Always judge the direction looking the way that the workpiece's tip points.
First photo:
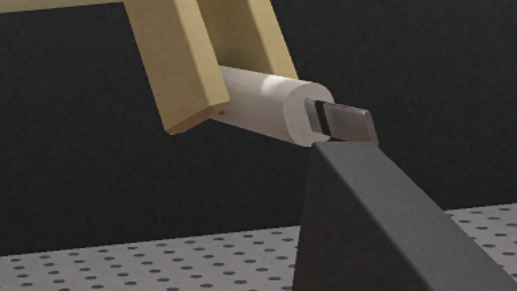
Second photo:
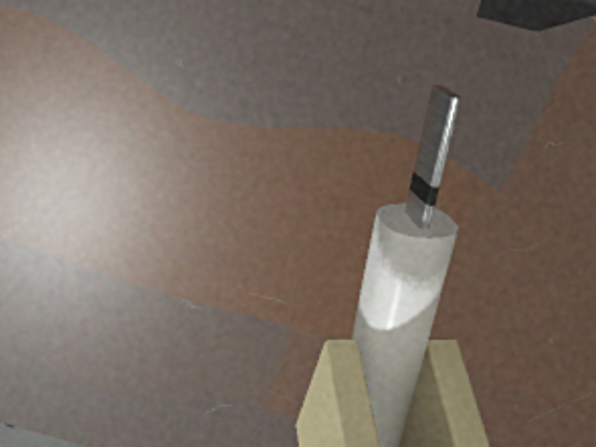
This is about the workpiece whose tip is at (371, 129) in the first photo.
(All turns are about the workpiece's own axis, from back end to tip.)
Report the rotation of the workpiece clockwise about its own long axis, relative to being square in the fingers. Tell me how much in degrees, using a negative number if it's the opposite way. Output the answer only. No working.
+6
